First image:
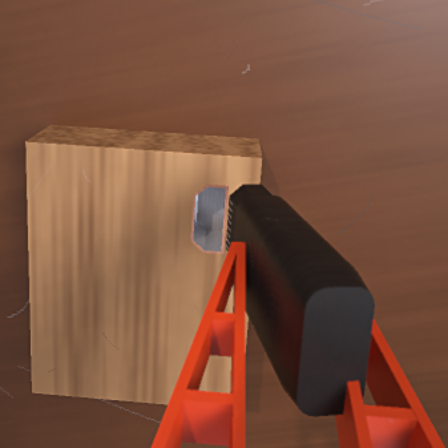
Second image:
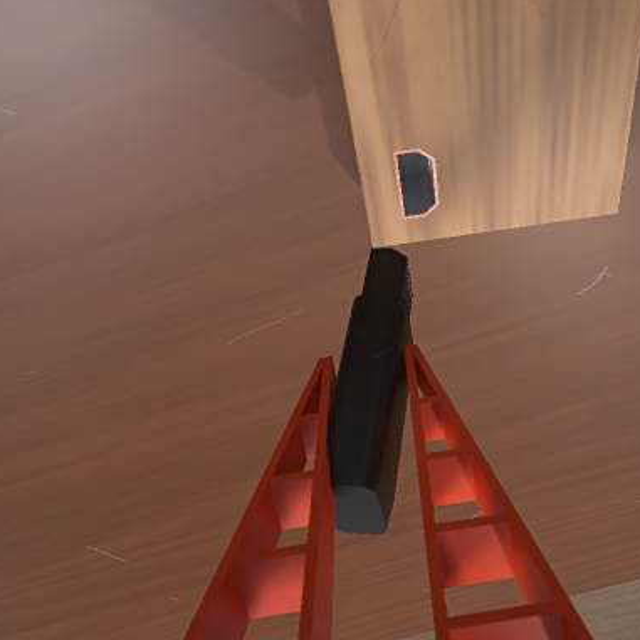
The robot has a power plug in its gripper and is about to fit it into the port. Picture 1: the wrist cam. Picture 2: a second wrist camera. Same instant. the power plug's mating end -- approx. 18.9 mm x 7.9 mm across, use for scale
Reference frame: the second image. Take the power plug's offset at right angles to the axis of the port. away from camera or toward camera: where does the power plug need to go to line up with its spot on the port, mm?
toward camera, 8.7 mm
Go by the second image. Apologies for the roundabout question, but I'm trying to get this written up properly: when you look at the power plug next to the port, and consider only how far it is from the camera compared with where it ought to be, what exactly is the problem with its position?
It's too far from the camera
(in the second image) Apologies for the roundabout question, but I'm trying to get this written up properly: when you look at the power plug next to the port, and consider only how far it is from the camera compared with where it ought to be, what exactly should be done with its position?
Move it closer to the camera
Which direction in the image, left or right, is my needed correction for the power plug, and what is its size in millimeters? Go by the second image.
Right, 8.8 mm
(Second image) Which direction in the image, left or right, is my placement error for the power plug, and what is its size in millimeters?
Left, 8.8 mm
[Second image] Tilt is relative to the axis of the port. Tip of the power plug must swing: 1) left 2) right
1
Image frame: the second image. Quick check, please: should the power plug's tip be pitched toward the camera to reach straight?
No
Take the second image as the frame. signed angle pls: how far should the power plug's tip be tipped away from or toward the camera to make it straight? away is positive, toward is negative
+3°
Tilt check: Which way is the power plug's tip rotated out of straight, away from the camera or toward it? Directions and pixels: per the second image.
The tip is rotated 3° toward the camera.
